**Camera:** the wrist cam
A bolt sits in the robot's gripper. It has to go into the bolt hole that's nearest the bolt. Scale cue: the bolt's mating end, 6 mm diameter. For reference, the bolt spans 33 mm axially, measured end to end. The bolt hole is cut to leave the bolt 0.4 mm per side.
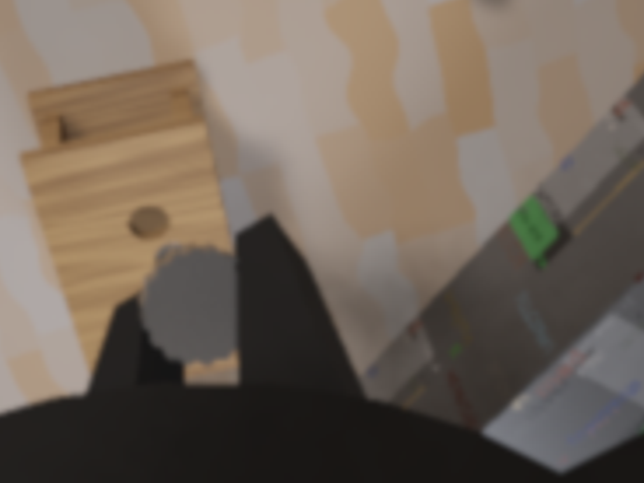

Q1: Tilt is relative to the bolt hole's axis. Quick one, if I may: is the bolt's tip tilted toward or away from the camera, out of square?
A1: Away
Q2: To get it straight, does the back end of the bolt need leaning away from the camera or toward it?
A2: Away from the camera
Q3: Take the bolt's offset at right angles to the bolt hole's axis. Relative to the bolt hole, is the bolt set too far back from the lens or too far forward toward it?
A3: Too far forward toward the lens, 1.3 mm.
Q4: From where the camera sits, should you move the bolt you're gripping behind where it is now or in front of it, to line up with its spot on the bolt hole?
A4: Behind
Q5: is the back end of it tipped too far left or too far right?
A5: right
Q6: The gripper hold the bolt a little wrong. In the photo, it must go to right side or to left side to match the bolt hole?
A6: Left side
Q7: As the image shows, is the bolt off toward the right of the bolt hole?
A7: Yes
